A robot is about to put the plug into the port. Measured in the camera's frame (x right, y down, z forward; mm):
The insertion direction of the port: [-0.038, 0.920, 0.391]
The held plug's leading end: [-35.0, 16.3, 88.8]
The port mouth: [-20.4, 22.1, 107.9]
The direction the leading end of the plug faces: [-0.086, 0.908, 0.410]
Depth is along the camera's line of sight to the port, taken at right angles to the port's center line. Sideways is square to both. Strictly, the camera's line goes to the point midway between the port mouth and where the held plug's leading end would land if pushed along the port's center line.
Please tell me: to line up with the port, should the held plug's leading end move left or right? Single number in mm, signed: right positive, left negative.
18.9
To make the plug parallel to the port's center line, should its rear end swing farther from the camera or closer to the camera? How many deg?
farther, 2°
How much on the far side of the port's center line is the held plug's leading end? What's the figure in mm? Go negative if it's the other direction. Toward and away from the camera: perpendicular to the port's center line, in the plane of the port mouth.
-10.2
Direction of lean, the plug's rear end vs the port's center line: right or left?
right
